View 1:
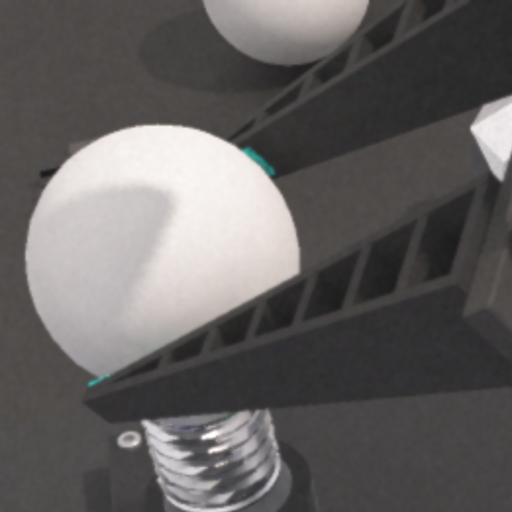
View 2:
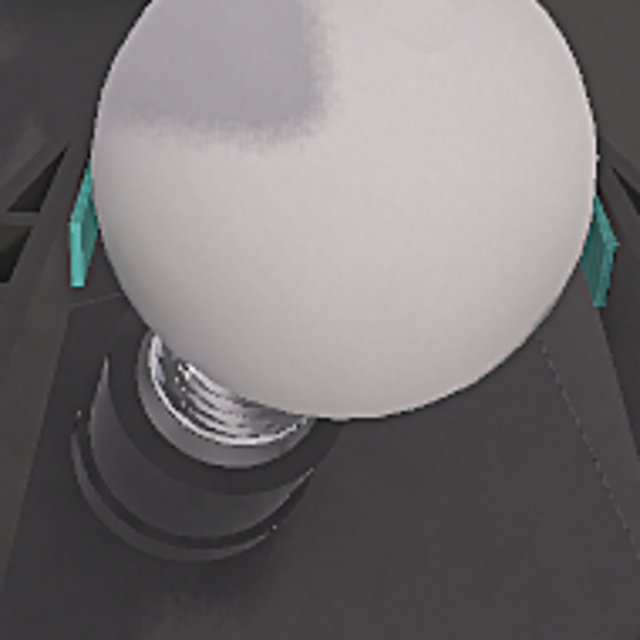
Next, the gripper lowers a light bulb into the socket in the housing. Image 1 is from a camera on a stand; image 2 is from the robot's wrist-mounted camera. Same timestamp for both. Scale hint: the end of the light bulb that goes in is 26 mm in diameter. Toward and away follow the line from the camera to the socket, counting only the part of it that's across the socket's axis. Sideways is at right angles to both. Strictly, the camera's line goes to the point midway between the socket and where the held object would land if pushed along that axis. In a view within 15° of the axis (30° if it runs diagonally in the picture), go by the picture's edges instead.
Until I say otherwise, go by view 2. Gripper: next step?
Shift the light bulb 0.6 mm toward the viewer. Then push it straight in.

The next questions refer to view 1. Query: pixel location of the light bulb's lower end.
[222, 478]

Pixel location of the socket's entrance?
[227, 489]

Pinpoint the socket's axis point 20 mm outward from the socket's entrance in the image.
[209, 418]

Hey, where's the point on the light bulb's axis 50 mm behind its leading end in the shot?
[172, 290]

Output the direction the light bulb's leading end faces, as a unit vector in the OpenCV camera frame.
[0.08, 0.74, 0.67]

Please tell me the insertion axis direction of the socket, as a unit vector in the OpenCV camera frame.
[0.07, 0.74, 0.67]

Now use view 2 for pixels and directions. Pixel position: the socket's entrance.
[231, 376]

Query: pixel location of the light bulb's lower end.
[236, 364]

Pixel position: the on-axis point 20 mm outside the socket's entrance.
[261, 323]

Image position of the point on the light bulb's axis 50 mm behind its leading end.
[326, 198]

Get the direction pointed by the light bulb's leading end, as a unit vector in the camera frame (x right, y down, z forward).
[-0.15, 0.58, 0.80]

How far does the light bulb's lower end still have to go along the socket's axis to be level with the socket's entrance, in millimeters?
3.3 mm

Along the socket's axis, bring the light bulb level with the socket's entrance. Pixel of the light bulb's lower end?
[231, 372]

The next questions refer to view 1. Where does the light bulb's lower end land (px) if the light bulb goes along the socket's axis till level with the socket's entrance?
[225, 489]
